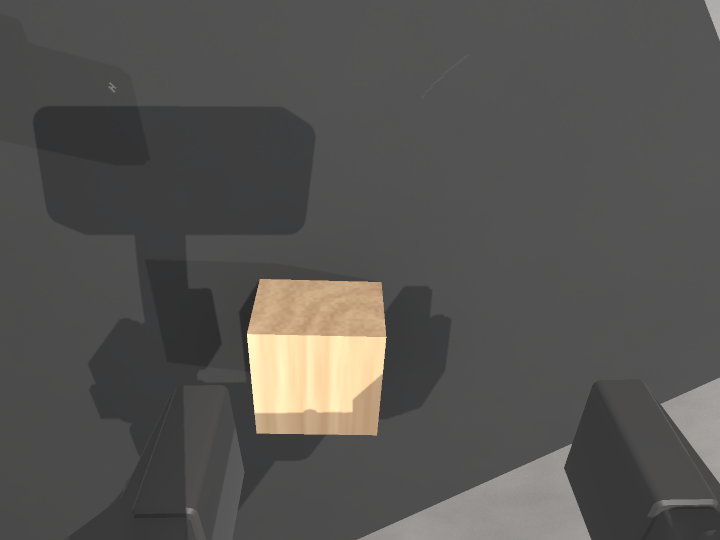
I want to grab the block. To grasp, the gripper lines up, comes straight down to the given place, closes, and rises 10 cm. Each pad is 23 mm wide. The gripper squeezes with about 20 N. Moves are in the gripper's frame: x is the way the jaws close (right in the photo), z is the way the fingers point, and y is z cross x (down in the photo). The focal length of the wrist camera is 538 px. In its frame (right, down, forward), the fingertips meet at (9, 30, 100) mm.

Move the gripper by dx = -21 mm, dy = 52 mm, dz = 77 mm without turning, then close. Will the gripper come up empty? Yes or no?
No

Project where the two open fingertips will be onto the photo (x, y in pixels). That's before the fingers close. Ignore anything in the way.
(233, 352) and (410, 350)

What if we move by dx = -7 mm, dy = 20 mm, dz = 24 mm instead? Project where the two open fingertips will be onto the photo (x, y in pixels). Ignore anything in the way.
(235, 404) and (495, 401)
